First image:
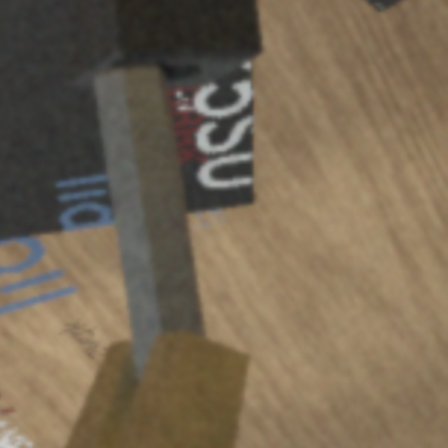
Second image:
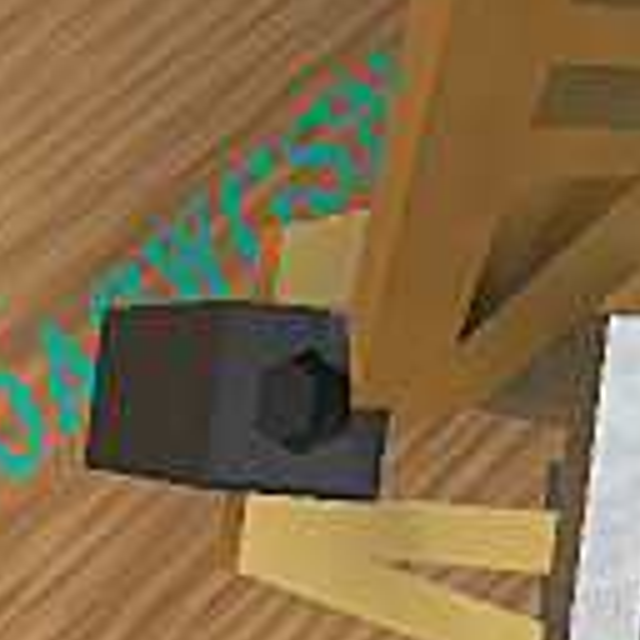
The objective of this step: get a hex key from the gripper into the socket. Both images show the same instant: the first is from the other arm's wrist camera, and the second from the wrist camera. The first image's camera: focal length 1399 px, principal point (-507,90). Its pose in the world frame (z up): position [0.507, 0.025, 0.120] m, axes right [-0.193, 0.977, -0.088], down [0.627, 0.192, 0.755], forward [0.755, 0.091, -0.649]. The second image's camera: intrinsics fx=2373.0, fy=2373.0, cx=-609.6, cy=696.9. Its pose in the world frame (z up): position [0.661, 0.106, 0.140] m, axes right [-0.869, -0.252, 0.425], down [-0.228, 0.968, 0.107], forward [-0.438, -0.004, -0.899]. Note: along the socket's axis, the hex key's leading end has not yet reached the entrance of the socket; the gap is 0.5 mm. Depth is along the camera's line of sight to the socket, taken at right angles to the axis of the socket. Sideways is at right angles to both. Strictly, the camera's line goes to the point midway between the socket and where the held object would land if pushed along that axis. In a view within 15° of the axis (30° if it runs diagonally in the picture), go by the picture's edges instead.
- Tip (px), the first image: (128,71)
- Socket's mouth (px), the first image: (163,73)
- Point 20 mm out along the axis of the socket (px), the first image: (194,363)
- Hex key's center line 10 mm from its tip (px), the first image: (150,216)
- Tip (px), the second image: (365,337)
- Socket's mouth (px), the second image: (305,402)
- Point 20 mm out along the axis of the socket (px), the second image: (472,411)
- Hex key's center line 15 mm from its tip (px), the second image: (483,355)
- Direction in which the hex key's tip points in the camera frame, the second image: [0.06, -0.20, 0.98]
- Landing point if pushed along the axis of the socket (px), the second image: (361,337)
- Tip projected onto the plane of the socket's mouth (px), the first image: (127,64)
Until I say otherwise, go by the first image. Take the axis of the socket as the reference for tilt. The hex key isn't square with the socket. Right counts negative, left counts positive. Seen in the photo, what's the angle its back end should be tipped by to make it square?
2.7°
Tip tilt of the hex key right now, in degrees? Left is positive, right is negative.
+2.7°
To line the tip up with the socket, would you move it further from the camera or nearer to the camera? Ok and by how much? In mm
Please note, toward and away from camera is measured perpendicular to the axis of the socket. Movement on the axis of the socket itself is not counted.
Further, 3.5 mm
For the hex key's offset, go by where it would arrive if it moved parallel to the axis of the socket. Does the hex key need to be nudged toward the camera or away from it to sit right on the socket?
Away from it
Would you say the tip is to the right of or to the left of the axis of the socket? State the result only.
Left
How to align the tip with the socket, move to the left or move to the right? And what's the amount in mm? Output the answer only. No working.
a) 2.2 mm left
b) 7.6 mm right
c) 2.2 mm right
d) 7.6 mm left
c
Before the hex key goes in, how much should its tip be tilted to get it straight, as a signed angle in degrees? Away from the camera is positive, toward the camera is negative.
+2.6°
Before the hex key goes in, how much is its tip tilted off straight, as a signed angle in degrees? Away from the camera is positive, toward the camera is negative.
-2.6°
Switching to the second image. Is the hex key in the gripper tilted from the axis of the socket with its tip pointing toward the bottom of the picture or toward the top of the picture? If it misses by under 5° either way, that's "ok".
ok
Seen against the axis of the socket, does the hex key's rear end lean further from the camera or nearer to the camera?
Nearer
